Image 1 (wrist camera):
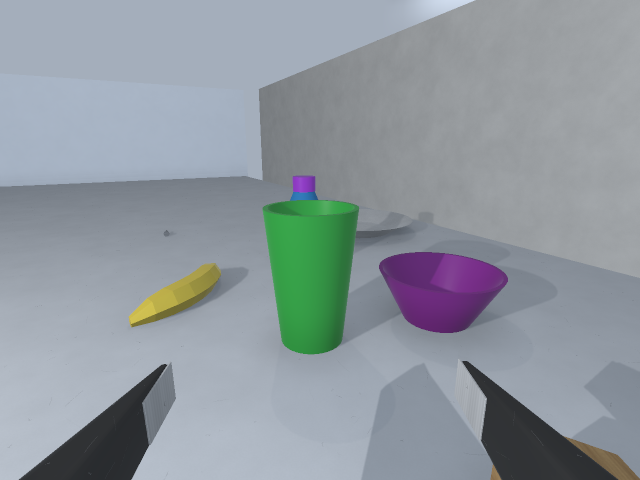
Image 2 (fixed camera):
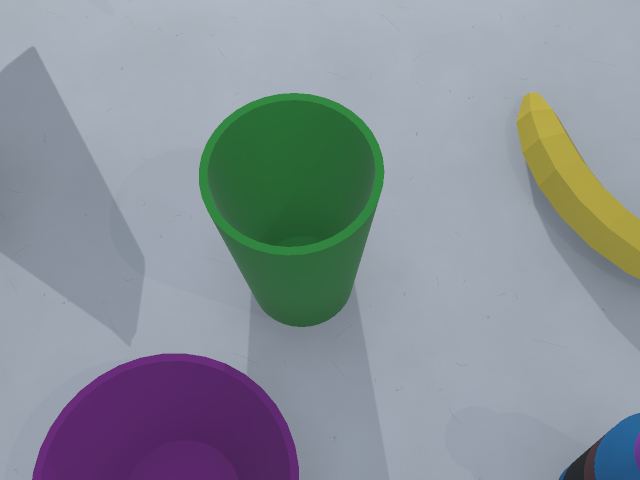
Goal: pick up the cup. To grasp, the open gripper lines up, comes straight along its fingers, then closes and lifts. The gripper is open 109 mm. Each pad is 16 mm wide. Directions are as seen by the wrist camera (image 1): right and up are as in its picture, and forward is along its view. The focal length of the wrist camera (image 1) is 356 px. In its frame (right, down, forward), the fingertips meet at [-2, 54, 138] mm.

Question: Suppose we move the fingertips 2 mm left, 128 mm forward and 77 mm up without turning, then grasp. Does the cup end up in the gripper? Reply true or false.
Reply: true
